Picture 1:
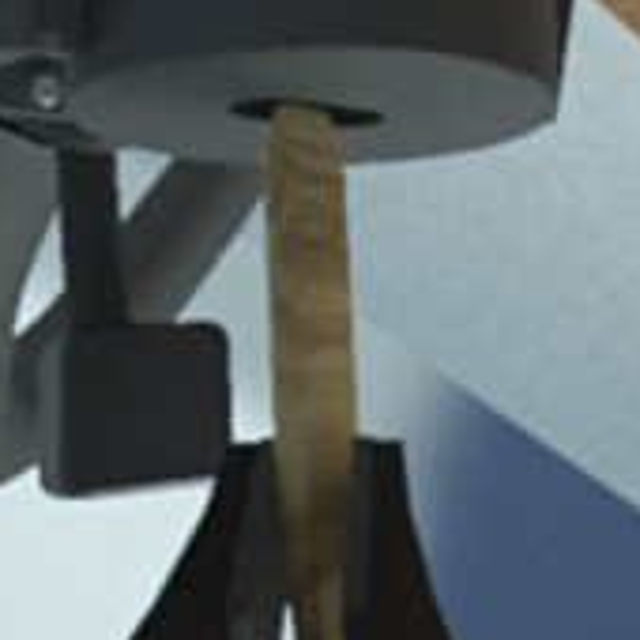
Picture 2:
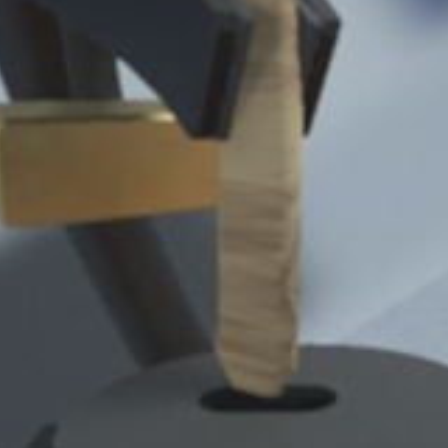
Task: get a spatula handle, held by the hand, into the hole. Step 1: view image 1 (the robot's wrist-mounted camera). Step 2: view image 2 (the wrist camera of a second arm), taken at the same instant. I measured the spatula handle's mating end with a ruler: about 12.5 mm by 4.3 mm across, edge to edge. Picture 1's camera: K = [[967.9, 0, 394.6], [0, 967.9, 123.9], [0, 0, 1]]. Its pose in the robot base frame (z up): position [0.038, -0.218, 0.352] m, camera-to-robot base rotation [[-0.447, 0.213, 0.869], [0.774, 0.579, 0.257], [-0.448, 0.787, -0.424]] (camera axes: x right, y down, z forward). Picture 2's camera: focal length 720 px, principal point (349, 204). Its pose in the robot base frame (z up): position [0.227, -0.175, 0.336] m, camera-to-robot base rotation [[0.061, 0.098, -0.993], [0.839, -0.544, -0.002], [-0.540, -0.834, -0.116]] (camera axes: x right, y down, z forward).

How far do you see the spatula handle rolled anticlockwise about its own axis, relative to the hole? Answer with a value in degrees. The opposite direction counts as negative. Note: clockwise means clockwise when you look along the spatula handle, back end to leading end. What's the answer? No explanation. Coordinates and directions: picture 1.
-29

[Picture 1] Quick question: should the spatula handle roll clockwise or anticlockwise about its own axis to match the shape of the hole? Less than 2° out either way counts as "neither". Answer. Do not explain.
Anticlockwise

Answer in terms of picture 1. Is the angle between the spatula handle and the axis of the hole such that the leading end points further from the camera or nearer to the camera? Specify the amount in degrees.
2° nearer

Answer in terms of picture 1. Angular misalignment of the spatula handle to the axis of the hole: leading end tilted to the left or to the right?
Left

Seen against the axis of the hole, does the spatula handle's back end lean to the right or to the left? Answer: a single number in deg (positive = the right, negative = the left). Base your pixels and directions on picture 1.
2

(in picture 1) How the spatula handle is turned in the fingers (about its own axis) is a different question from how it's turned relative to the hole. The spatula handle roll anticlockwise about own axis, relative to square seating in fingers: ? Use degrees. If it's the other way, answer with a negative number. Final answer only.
26

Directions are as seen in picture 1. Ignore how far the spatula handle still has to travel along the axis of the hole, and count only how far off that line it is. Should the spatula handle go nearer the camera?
No
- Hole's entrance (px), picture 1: (308, 114)
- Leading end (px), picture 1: (302, 110)
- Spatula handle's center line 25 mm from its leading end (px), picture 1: (313, 348)
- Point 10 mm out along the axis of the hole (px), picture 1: (309, 204)
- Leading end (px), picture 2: (256, 389)
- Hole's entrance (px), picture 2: (268, 398)
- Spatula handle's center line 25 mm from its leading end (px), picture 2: (259, 204)
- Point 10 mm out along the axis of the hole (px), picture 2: (265, 323)
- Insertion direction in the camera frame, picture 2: [0.02, 0.99, 0.10]
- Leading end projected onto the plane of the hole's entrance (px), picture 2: (256, 391)
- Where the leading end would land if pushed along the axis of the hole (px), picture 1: (302, 107)

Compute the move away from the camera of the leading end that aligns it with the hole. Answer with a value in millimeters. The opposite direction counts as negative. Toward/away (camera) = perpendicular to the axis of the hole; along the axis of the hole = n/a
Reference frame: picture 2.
-3

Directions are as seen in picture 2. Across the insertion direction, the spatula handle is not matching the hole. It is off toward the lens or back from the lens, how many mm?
Back from the lens, 3 mm.

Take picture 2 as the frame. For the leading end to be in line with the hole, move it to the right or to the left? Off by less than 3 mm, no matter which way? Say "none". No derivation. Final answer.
none
